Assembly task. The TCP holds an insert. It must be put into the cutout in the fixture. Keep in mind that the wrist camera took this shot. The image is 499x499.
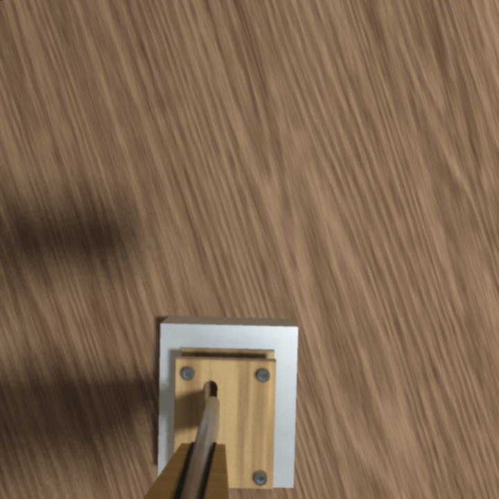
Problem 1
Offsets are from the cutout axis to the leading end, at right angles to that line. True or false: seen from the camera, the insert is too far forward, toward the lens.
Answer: False

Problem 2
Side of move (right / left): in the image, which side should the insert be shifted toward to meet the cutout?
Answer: Left

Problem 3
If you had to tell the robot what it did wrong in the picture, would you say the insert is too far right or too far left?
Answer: I'd say it's too far right.

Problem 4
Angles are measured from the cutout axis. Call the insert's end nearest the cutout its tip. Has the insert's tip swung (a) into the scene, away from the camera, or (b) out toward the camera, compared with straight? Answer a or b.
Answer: b

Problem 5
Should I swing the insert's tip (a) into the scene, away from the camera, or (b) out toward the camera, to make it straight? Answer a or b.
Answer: a

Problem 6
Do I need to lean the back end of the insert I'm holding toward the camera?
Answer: Yes.
